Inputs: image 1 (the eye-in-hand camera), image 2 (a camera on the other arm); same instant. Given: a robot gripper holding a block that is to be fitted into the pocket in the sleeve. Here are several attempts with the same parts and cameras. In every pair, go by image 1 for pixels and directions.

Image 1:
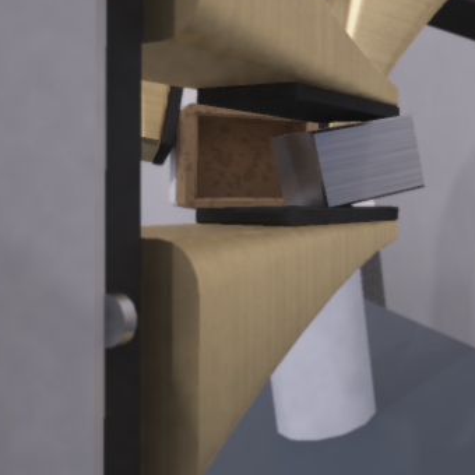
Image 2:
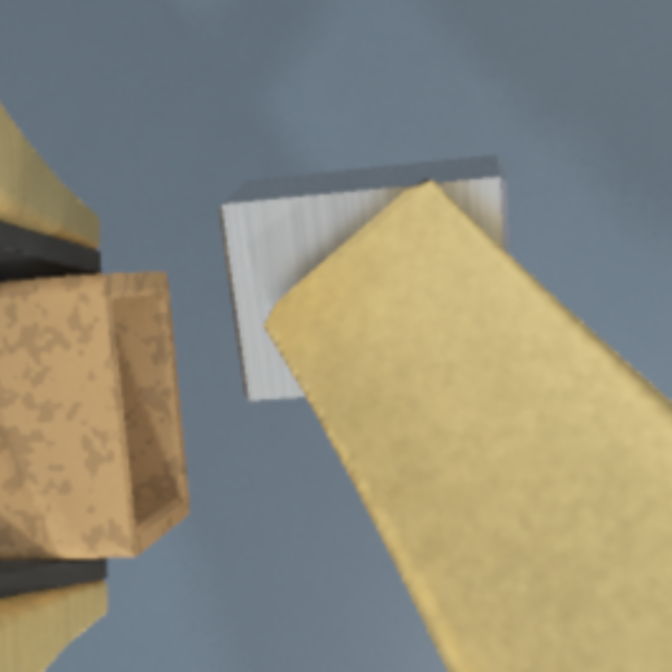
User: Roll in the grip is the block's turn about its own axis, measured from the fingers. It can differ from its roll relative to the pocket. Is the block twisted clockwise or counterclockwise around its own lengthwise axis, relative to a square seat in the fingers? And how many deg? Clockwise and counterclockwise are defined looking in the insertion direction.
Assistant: 13 degrees counterclockwise
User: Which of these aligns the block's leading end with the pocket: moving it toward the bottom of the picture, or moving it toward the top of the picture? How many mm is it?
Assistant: 0.9 mm up
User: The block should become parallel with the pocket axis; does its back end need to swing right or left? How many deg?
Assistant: 0 degrees
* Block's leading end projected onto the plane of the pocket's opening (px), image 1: (307, 163)
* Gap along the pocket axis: 9.6 mm

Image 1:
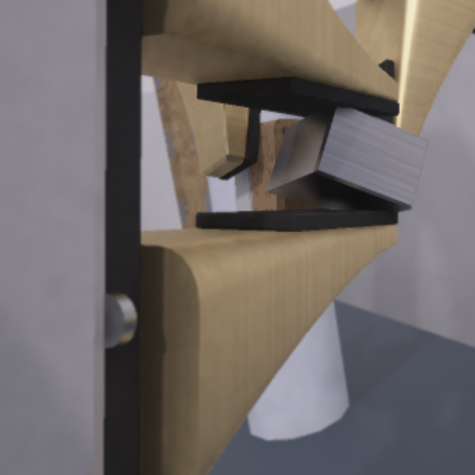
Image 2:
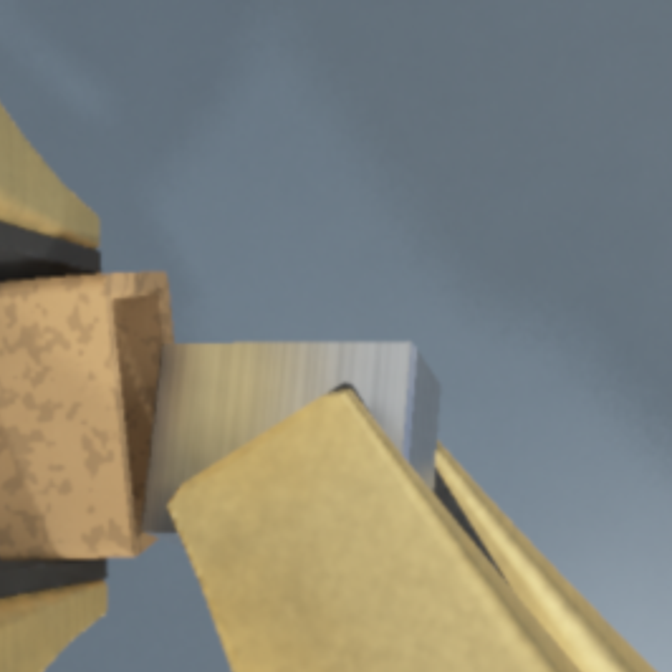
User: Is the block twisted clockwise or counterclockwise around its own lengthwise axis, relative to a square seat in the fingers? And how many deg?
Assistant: 19 degrees clockwise
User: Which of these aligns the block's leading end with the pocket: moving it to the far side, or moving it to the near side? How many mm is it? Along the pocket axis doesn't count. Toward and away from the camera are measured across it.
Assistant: 4.6 mm to the far side
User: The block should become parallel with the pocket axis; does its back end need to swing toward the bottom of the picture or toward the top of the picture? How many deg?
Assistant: 8 degrees down
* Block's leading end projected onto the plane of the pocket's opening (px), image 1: (315, 177)
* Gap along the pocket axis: 1.6 mm

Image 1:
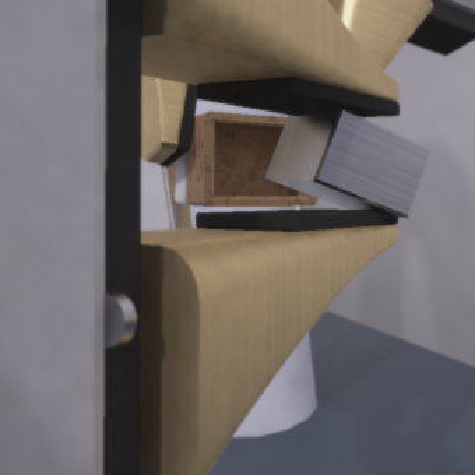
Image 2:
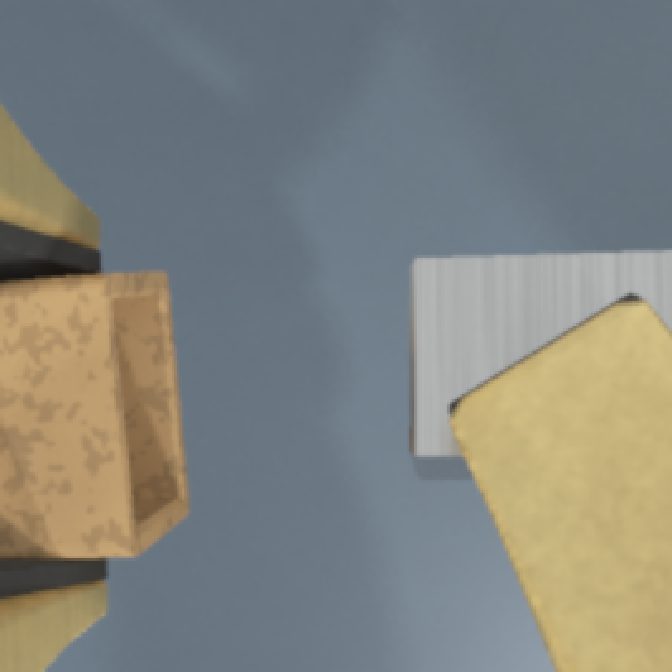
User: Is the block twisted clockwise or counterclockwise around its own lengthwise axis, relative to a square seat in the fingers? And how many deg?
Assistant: 20 degrees clockwise
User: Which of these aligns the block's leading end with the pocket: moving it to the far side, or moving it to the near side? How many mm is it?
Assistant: 1.2 mm to the near side
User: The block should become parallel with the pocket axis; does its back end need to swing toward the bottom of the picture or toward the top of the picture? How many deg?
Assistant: 2 degrees up
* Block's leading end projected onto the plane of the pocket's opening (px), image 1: (270, 167)
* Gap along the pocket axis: 24.8 mm

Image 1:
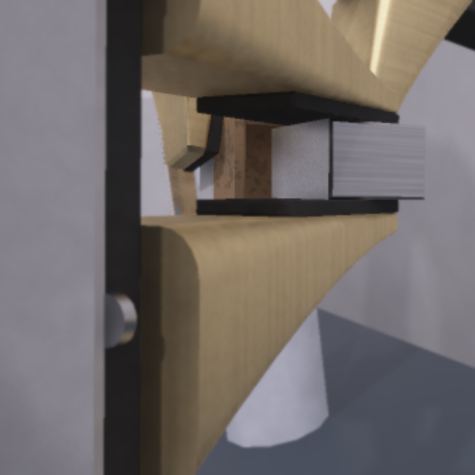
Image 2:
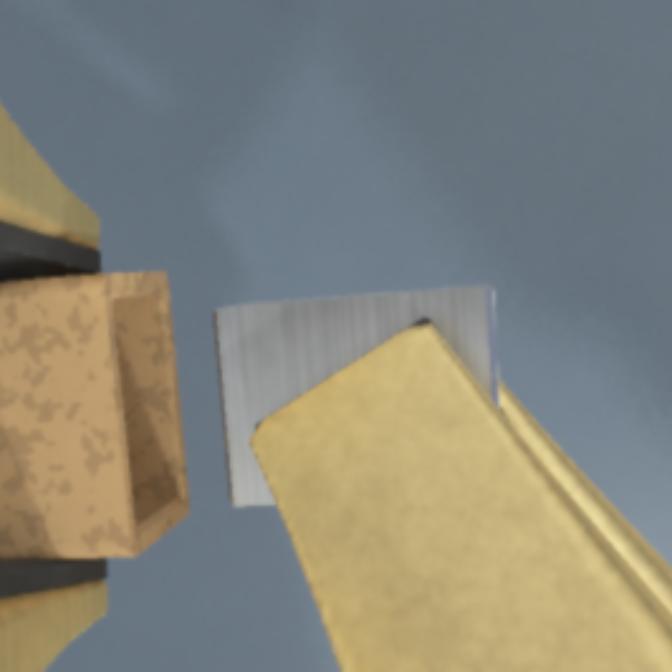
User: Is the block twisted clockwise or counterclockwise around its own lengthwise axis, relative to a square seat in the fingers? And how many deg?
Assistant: 0 degrees
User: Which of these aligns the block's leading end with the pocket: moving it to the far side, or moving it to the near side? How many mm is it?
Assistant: 0.0 mm
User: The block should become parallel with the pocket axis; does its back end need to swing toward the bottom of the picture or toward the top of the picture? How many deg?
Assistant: 0 degrees
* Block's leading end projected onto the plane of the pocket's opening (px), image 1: (298, 166)
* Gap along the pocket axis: 8.2 mm

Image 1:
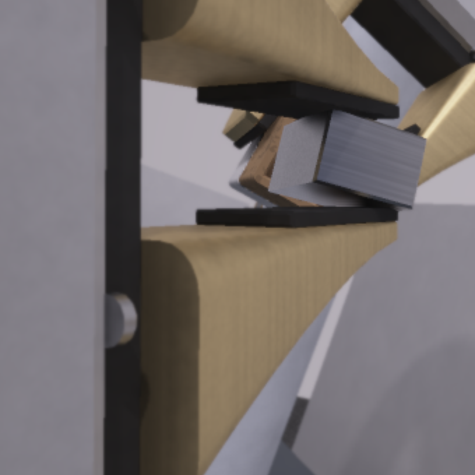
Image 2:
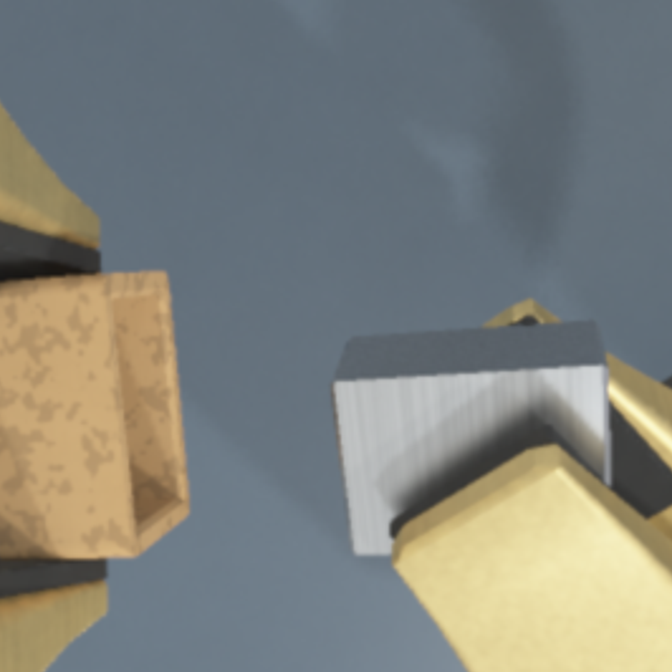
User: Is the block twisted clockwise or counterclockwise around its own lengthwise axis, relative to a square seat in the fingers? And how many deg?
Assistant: 14 degrees clockwise
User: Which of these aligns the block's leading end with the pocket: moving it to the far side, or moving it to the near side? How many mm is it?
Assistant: 7.8 mm to the far side
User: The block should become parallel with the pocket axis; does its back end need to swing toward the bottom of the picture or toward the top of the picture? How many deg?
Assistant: 1 degree down
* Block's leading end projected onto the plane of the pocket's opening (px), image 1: (291, 177)
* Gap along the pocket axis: 17.7 mm

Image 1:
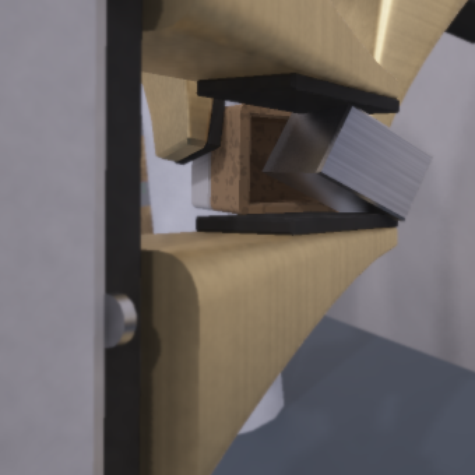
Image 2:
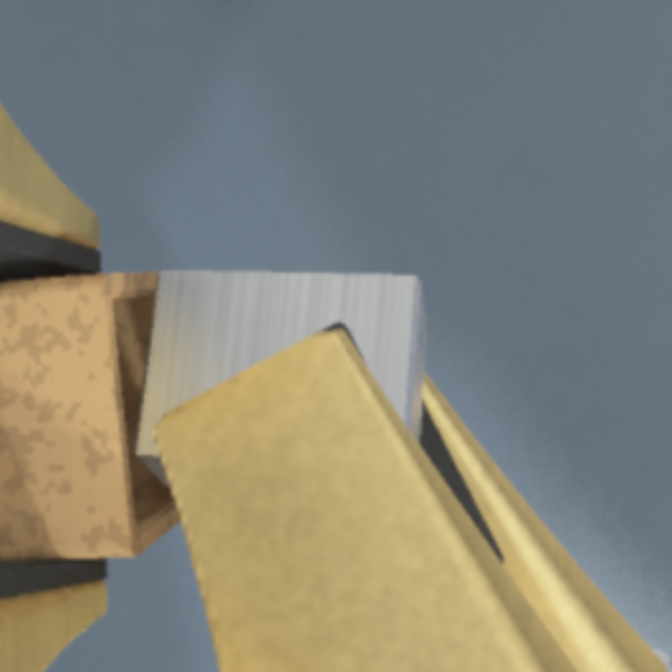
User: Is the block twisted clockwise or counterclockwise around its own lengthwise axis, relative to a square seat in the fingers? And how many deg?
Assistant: 26 degrees clockwise
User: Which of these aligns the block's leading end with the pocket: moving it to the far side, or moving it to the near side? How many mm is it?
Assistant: 2.0 mm to the near side
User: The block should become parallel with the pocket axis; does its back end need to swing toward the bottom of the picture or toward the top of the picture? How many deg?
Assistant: 0 degrees
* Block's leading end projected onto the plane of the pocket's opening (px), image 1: (314, 164)
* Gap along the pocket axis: 1.1 mm
